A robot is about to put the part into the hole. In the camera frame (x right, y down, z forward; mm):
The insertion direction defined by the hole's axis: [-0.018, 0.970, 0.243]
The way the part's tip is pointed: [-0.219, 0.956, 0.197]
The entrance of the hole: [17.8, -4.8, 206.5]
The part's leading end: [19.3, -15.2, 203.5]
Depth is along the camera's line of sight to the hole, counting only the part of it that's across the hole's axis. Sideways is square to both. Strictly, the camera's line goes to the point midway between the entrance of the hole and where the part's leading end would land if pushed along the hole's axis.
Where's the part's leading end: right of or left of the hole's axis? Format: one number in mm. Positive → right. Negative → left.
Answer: 1.3
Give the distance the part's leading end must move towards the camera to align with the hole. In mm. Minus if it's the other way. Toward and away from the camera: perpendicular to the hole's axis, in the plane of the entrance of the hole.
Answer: -0.3
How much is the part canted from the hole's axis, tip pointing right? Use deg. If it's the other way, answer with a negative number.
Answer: -11
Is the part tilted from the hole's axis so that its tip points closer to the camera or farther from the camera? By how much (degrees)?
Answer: Closer, 4°
